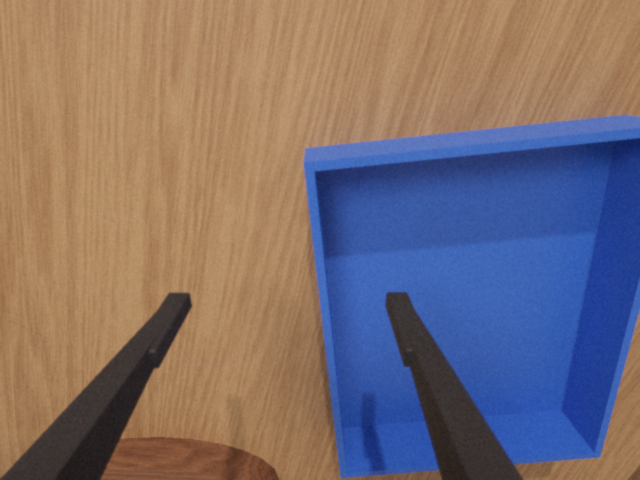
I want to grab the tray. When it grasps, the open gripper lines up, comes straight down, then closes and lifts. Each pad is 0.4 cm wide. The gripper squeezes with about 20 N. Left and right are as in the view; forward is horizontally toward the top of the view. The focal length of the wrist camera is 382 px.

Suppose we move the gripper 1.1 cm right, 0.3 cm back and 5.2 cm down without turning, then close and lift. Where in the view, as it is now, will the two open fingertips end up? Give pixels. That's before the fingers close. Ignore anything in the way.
(244, 249) and (389, 249)

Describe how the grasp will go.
It's held firmly, and lifts cleanly.
